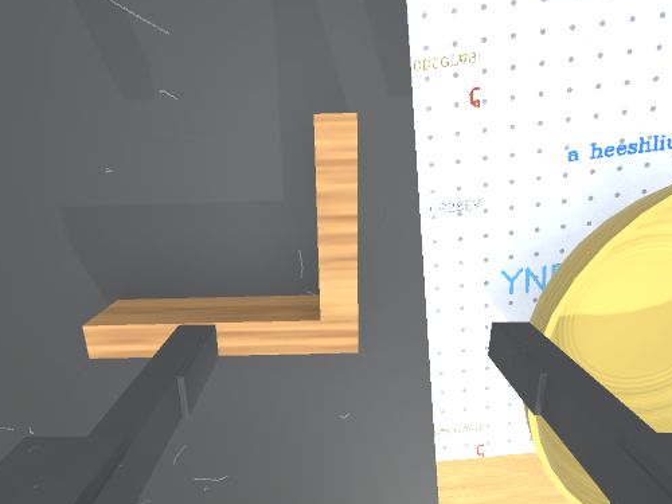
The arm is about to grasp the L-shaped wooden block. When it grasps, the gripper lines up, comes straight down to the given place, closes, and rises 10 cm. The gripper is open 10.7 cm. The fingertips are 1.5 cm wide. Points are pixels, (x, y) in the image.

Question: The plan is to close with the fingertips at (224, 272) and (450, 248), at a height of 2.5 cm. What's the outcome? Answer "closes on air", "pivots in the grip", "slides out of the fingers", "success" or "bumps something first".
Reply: success
